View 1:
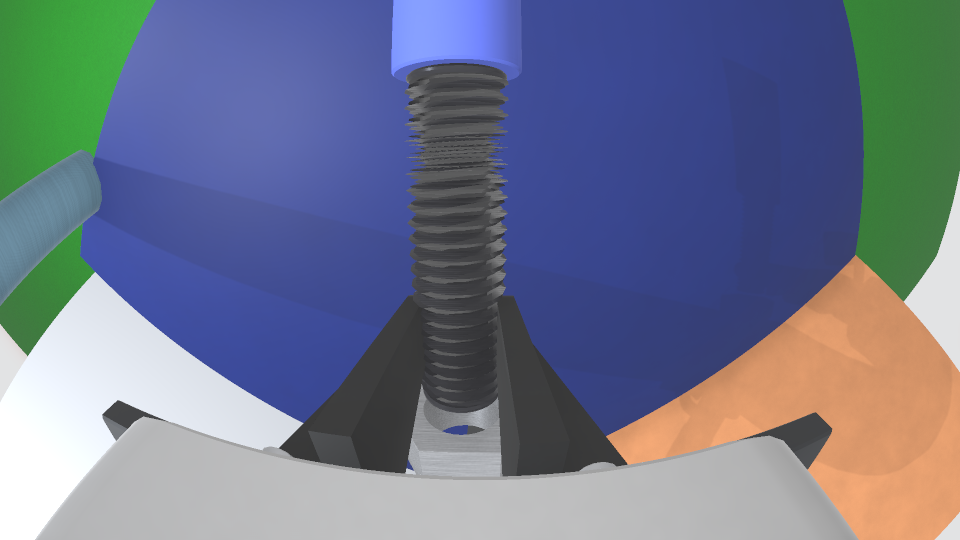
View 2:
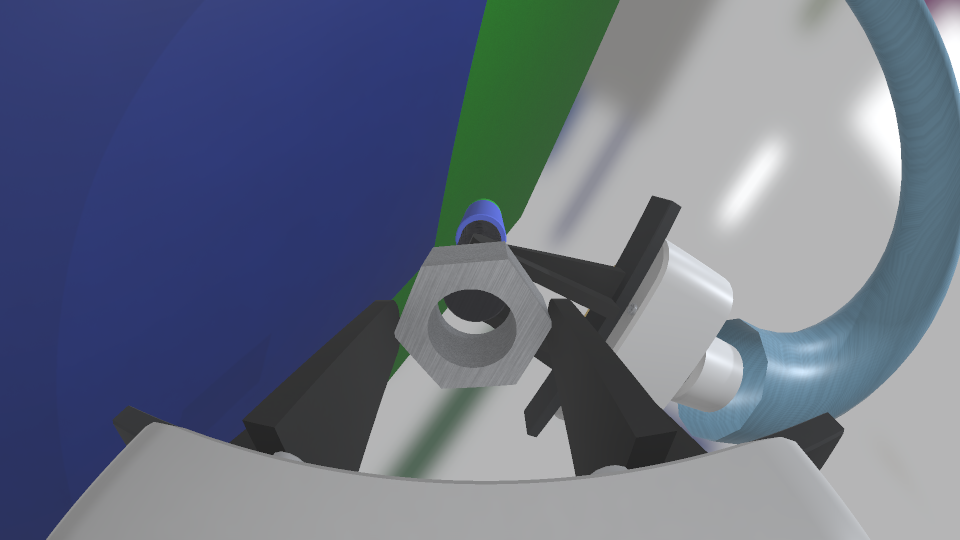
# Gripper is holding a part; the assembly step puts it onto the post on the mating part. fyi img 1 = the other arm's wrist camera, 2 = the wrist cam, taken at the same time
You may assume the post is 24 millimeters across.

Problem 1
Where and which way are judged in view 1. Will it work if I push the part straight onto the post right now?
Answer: Yes. It's lined up and straight, so push it straight on.
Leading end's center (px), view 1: [462, 406]
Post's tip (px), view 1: [462, 388]
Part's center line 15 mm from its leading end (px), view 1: [463, 438]
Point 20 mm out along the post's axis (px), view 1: [463, 433]
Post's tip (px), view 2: [475, 293]
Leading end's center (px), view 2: [474, 301]
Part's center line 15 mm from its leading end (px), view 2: [472, 322]
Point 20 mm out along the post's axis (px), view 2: [472, 318]
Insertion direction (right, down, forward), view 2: [0.03, -0.30, 0.95]
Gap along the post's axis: 7.5 mm
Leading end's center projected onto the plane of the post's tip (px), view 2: [475, 292]
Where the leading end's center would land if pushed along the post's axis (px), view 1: [461, 388]
